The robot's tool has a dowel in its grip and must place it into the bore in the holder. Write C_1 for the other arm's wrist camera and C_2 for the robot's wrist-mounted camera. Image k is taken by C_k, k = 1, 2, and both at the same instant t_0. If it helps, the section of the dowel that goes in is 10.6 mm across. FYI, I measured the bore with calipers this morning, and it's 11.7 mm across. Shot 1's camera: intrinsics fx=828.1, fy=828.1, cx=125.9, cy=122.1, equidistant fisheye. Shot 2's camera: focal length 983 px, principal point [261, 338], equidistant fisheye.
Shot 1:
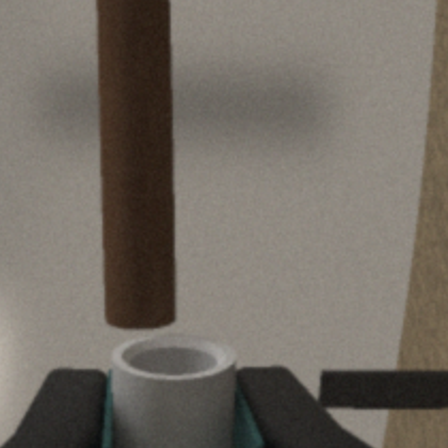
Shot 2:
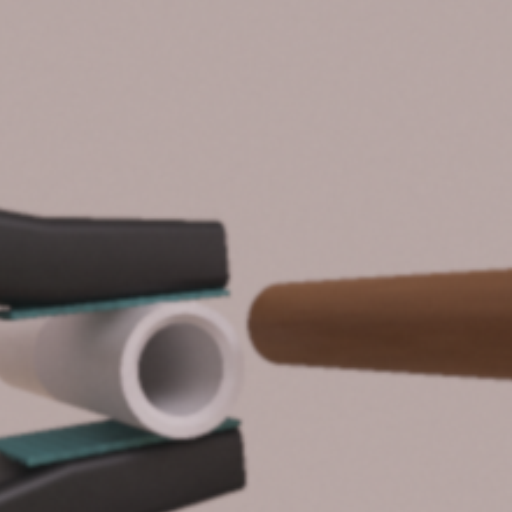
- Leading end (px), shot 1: [140, 319]
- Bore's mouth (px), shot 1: [173, 355]
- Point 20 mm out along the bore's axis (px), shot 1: [174, 208]
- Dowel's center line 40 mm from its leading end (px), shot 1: [134, 47]
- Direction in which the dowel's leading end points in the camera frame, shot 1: [0.02, 1.00, 0.06]
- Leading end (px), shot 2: [282, 323]
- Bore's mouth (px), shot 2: [184, 370]
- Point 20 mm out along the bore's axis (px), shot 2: [263, 381]
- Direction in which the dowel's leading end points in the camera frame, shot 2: [-0.50, -0.01, 0.86]
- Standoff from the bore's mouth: 0.3 mm
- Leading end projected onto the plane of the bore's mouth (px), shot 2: [281, 323]
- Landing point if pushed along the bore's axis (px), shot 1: [140, 321]

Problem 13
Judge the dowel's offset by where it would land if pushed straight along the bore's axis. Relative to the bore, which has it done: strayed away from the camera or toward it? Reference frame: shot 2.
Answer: away

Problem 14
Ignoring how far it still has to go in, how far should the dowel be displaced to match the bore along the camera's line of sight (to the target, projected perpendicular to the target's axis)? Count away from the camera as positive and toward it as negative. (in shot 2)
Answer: -12.9 mm

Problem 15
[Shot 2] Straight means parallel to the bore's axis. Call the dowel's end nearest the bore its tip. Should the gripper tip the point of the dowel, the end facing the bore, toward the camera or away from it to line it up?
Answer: Away from it

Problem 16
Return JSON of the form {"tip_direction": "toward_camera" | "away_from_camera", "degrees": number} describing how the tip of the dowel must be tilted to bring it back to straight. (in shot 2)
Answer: {"tip_direction": "away_from_camera", "degrees": 2}

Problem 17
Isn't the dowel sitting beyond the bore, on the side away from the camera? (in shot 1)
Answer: Yes

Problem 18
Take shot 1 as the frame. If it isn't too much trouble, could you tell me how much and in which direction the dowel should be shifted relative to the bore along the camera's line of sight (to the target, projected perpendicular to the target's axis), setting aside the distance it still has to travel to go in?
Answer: 13.8 mm toward the camera
